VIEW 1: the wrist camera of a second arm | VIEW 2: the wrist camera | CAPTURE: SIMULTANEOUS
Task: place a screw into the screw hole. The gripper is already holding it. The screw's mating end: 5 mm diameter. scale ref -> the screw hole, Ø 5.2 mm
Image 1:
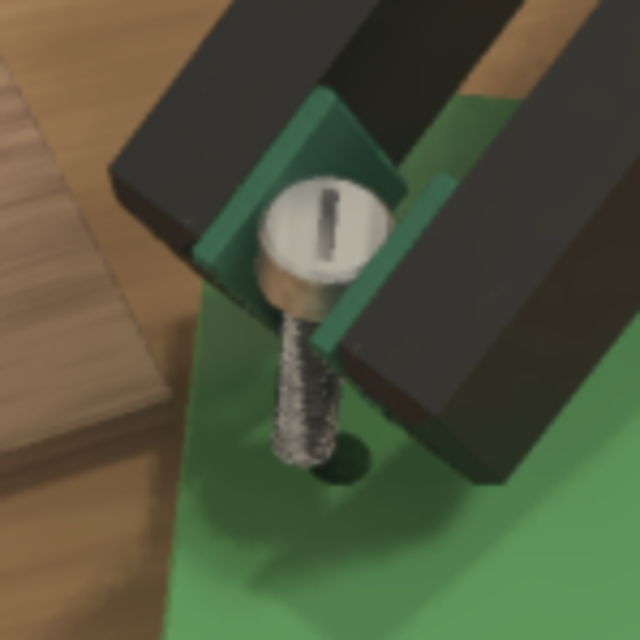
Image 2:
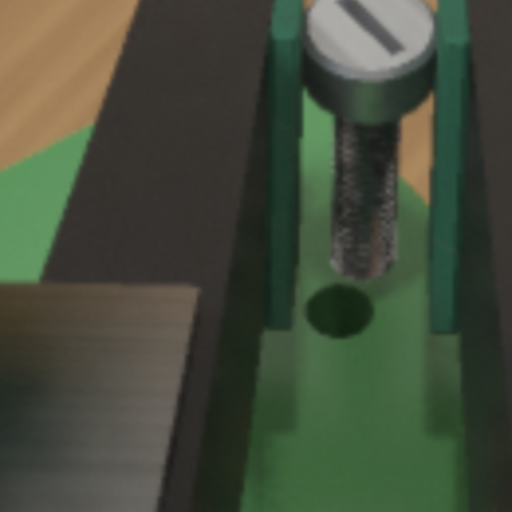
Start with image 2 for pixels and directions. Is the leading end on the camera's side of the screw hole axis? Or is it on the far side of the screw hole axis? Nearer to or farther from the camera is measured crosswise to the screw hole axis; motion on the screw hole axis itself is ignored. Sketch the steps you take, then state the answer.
Image 2: leading end at (362, 257), screw hole at (339, 311)
Image 1: leading end at (302, 442), screw hole at (338, 458)
Let g be the gap along the axis, d the offset away from image 2's camera, and s the offset to the right in image 2
s ≈ 1.7 mm
In image 2 it looks 4.1 mm out along the axis: 0.62 g + 0.79 d - 0.01 s = 4.1
In image 1 it looks 0.9 mm out along the axis: 0.59 g - 0.65 d + 0.47 s = 0.9
Solving: g = 3.2 mm, d = 2.7 mm
Final answer: far side
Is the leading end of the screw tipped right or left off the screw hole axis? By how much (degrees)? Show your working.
Leading end at (362, 257)
20 mm back along its center line: (368, 76)
If it were straight, that would be at (368, 75)
The difference has a component of 0.4 px right
At about 14.37 px/mm, that's 0.4 / 14.37 = 0.0 mm
Its upper end leans asin(0.0 / 20) = 0° that way
Final answer: 0°
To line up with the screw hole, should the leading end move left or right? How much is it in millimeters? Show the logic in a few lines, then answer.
Leading end at (362, 257), screw hole at (339, 311)
Gap along the axis ≈ 3.2 mm
Pushed straight in, it lands at (361, 283)
Its miss has a component of 21.8 px right
Scale that way ≈ 13.22 px/mm
Offset = 21.8 / 13.22 = 1.6 mm
Final answer: left, 1.6 mm
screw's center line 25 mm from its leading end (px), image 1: (327, 227)
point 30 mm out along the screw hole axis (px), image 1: (370, 203)
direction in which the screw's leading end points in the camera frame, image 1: [-0.01, 0.48, 0.88]
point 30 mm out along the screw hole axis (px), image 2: (345, 33)
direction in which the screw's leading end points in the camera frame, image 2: [-0.04, 0.69, 0.72]
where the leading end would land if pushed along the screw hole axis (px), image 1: (300, 466)
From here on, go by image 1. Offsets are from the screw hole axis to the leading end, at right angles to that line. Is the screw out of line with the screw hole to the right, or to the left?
left
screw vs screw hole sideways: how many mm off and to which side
2.9 mm, left
